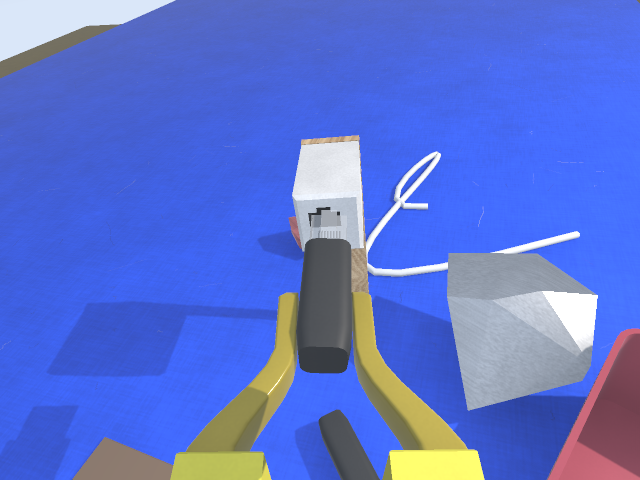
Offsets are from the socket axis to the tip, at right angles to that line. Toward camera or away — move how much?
11 mm away from the camera.
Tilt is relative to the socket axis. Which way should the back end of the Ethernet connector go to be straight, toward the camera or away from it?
Toward the camera, by 3°.
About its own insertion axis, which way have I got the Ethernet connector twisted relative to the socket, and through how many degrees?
Clockwise, through 6 degrees.
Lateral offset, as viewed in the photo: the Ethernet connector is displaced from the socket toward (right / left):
Right
